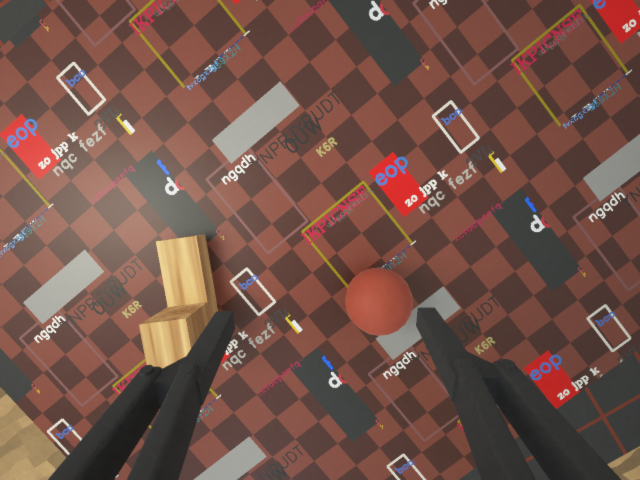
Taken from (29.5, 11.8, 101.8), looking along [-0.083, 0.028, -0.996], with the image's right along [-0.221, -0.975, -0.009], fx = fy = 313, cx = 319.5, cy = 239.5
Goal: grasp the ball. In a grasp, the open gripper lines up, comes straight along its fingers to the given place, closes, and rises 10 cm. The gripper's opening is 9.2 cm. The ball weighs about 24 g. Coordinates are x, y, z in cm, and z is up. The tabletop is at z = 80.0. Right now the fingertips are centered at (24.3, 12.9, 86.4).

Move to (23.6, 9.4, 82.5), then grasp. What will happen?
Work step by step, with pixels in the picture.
Open fingertips: (307, 298) and (454, 295)
Their height above the table: 2.5 cm
Way in: clear.
The fingers overlap it by 1.9 cm from their tips.
Width at the pads: 4.1 cm
Once gripped, the pads press on it about 10° from head-on.
Weight: about 24 g
Center of mass: (378, 300)
The pads can hold that.
Answer: It's held firmly, and lifts cleanly.

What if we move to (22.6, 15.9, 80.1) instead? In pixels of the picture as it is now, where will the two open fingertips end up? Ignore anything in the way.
(225, 321) and (353, 319)

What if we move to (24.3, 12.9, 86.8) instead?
(232, 322) and (418, 319)

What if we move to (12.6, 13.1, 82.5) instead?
(290, 470) and (430, 468)

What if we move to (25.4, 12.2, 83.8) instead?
(253, 284) and (411, 281)

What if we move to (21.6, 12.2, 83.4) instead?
(269, 343) and (421, 340)

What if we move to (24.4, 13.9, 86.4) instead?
(214, 323) and (396, 319)

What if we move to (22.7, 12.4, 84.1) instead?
(259, 330) and (417, 327)
